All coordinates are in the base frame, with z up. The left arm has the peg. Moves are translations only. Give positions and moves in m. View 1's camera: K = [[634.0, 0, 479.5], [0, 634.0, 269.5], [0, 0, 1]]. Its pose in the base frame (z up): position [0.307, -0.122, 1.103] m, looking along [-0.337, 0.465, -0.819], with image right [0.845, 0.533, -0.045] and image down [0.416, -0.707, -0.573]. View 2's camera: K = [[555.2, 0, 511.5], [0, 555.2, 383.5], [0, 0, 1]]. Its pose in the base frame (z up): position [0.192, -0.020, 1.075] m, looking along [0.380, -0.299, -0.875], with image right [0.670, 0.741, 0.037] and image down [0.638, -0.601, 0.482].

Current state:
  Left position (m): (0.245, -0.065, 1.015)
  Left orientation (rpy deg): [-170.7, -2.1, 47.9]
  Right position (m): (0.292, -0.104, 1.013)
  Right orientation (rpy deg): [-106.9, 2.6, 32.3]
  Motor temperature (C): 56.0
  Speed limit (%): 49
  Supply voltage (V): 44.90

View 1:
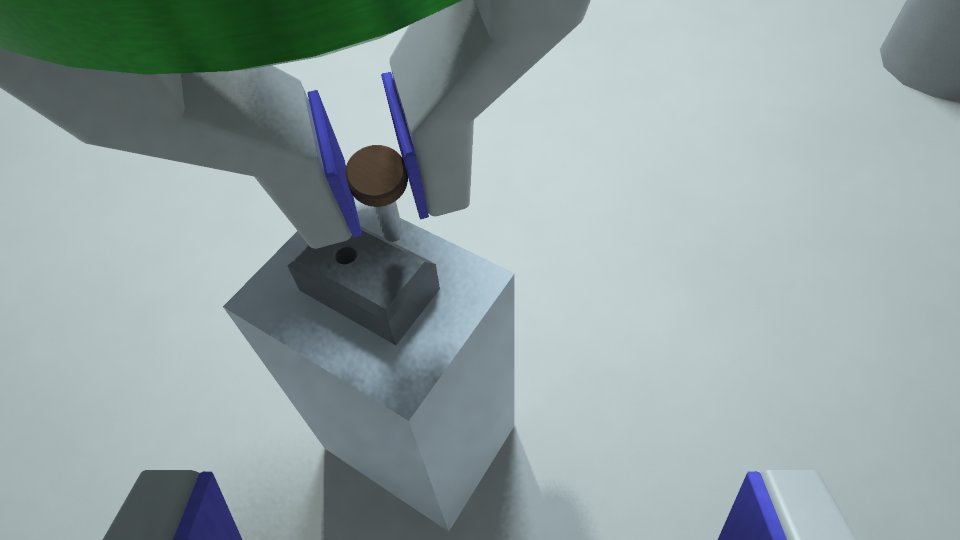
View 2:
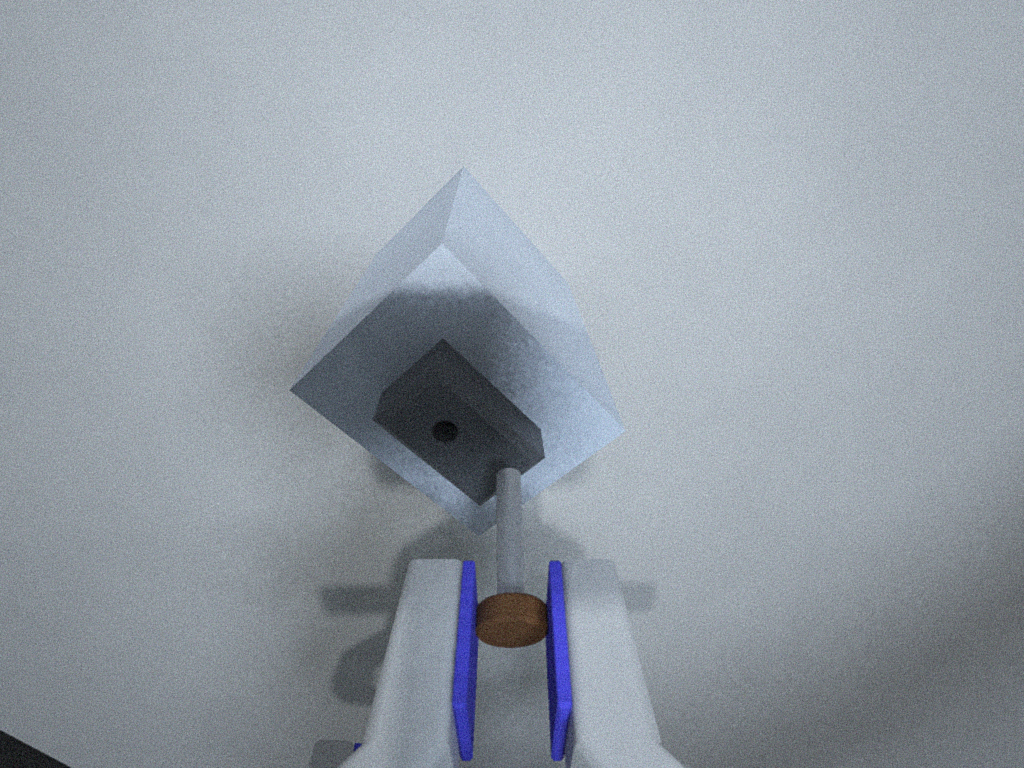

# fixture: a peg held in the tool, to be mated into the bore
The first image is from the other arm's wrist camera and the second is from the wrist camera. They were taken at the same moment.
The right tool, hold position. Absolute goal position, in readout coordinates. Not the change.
(0.292, -0.104, 1.013)
